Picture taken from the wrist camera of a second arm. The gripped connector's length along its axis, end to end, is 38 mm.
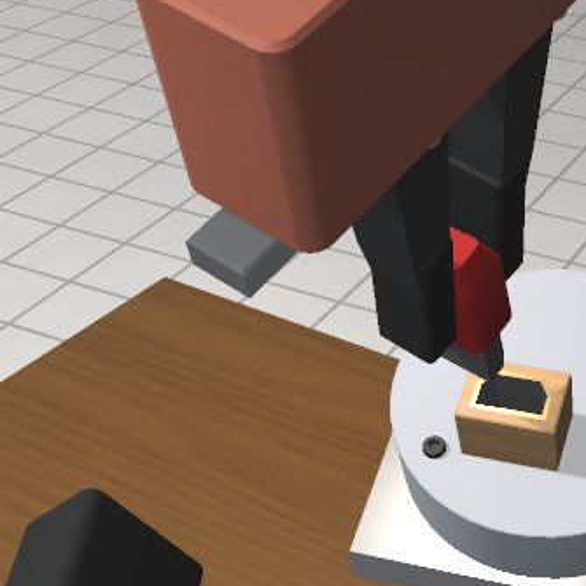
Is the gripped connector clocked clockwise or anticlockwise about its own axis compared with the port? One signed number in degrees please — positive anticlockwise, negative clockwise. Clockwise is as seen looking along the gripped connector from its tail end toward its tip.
-20.3
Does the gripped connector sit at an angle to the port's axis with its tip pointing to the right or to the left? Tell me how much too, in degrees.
3.1 degrees right
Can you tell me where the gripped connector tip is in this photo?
(473, 355)
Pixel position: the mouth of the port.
(513, 393)
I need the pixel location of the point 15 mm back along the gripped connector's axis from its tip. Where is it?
(463, 315)
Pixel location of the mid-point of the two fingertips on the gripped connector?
(452, 297)
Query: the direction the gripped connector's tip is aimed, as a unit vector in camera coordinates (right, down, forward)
[0.12, 0.52, 0.85]
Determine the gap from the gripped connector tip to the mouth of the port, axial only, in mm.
15.9
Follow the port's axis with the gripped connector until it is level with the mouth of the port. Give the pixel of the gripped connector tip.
(480, 396)
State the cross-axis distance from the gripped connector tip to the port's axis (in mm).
7.5
